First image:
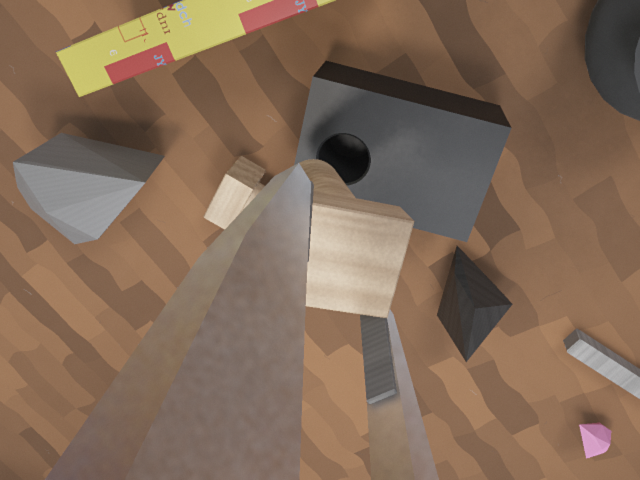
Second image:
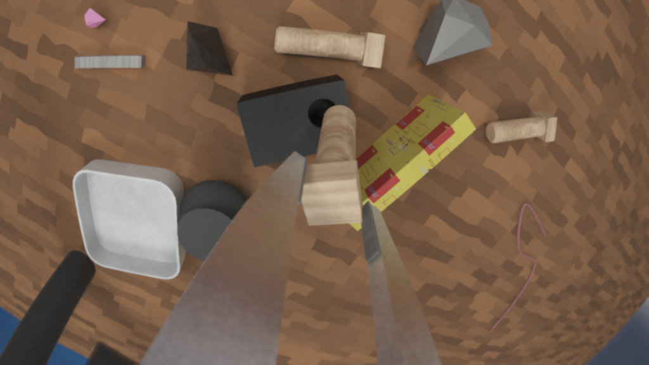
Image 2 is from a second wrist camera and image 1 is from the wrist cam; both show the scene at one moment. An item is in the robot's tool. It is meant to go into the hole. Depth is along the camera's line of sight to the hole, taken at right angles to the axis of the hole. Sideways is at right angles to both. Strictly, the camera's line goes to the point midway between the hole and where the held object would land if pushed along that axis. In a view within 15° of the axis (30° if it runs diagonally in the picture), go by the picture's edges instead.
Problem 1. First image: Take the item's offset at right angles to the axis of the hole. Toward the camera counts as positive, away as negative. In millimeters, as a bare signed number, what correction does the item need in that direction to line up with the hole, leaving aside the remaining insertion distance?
3.4

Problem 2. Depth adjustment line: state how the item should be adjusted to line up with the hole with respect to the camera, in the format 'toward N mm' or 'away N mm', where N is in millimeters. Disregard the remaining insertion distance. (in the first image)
toward 3.4 mm

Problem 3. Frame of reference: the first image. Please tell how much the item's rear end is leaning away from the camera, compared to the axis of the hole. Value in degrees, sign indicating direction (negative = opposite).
-13

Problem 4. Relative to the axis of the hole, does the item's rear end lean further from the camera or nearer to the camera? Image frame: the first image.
nearer
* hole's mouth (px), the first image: (343, 159)
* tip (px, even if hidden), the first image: (311, 185)
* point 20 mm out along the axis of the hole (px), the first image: (337, 176)
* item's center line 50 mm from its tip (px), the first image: (330, 223)
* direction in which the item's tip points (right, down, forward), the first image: [-0.13, -0.32, 0.94]
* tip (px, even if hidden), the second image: (339, 118)
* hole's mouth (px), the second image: (323, 113)
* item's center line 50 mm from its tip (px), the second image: (335, 161)
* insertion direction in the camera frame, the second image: [-0.11, -0.43, 0.90]
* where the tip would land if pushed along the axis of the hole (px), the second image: (333, 108)
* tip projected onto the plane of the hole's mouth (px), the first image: (323, 159)
